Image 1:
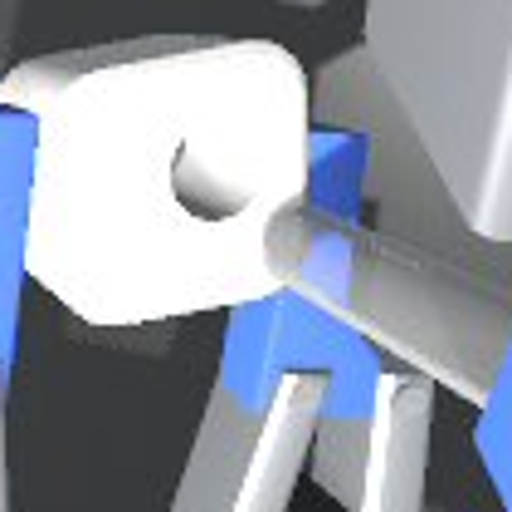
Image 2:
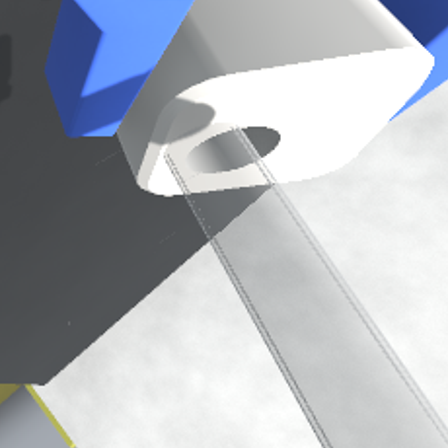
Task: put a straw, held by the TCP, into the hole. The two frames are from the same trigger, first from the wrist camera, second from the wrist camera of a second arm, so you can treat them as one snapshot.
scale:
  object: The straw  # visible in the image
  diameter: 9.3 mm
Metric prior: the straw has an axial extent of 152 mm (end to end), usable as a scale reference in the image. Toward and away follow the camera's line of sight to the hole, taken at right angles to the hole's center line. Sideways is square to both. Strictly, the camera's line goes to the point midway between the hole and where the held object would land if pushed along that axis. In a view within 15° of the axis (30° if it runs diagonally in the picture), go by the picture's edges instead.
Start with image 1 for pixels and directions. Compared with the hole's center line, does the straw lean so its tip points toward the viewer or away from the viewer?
Away
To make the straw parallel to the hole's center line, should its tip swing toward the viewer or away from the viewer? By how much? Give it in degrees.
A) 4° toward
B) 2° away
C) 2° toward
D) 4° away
A
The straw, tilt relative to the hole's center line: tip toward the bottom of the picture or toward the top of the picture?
Up
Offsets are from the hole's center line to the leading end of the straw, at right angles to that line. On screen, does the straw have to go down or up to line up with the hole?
Up
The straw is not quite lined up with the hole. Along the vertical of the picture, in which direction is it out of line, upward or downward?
Downward
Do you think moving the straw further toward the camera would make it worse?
No
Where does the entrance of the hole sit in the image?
[219, 168]
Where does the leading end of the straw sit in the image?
[300, 245]
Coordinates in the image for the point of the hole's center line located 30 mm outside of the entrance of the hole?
[326, 205]
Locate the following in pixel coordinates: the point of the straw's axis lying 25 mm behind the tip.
[383, 289]
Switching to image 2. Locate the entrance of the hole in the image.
[231, 151]
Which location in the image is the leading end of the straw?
[201, 144]
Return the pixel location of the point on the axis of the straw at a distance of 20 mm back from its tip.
[296, 299]
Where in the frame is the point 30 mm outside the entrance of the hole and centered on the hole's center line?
[358, 377]
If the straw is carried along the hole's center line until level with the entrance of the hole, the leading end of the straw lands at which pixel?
[188, 119]
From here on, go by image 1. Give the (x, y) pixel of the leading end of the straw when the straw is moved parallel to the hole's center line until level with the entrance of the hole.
[287, 240]
